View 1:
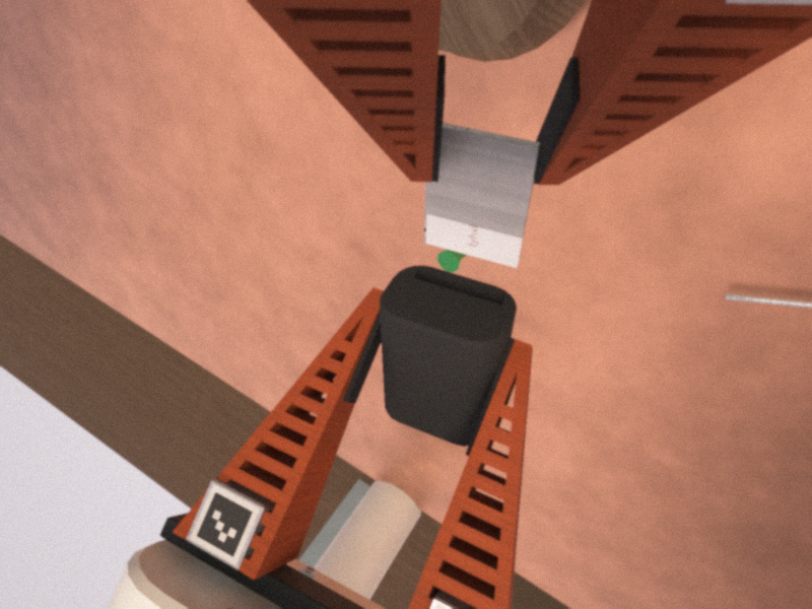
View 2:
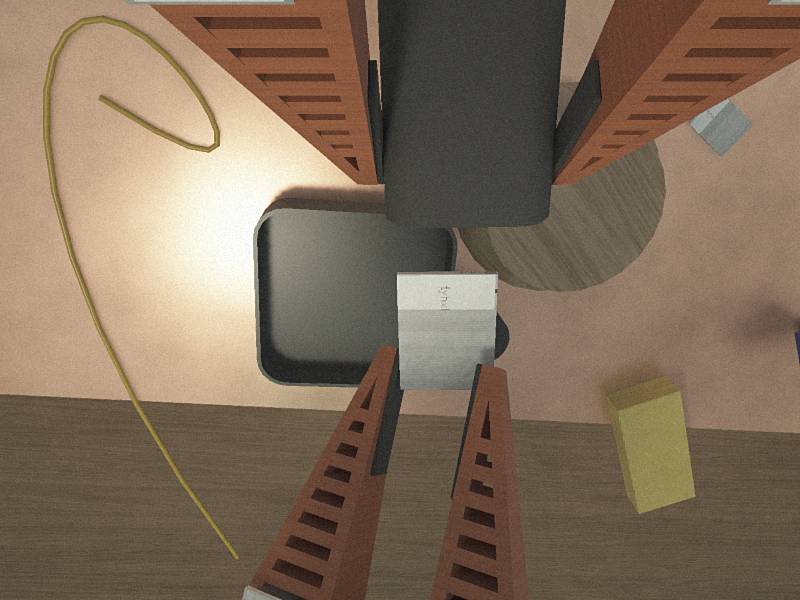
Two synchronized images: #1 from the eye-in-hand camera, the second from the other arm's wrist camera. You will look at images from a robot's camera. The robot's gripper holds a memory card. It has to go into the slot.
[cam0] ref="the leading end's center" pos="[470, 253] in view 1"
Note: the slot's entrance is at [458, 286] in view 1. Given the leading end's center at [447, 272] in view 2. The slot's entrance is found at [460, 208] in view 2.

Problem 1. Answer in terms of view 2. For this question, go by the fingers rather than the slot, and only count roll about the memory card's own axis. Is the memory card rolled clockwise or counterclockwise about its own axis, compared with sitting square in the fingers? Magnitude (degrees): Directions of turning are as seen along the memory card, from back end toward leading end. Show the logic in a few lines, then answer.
Across its leading end, its midline runs from [397, 273] to [497, 272]
Square in the fingers, that would run from [401, 267] to [495, 279]
So it's rolled about 21° clockwise
Answer: Clockwise, 21 degrees
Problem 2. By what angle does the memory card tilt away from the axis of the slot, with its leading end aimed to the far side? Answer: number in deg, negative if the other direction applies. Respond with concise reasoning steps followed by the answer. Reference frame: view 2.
Leading end at [447, 272]
30 mm back along its center line: [446, 381]
If it were straight, that would be at [446, 381]
The difference has a component of 0.0 px to the near side
At about 2.0 px/mm, that's 0.0 / 2.0 = 0.0 mm
Its back end leans asin(0.0 / 30) = 0° that way
Answer: 0
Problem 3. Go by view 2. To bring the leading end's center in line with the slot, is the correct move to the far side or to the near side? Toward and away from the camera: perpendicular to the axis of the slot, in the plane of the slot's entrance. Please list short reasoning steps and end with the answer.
View 2: leading end at [447, 272], slot at [460, 208]
View 1: leading end at [470, 253], slot at [458, 286]
Let g be the gap along the axis, d the offset away from view 2's camera, and s the offset to the right in view 2
s ≈ -3.0 mm
In view 2 it looks 15.2 mm out along the axis: 0.97 g - 0.23 d = 15.2
In view 1 it looks 8.5 mm out along the axis: 0.73 g + 0.66 d + 0.17 s = 8.5
Solving: g = 15.0 mm, d = -2.9 mm
Answer: Far side
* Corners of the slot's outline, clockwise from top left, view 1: [418, 269], [506, 296], [502, 305], [413, 277]
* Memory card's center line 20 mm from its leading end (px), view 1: [477, 183]
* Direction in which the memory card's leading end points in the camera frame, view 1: [-0.01, 0.71, 0.71]
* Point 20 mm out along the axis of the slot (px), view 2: [459, 288]
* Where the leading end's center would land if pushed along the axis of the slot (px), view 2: [447, 211]
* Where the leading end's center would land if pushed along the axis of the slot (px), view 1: [466, 296]
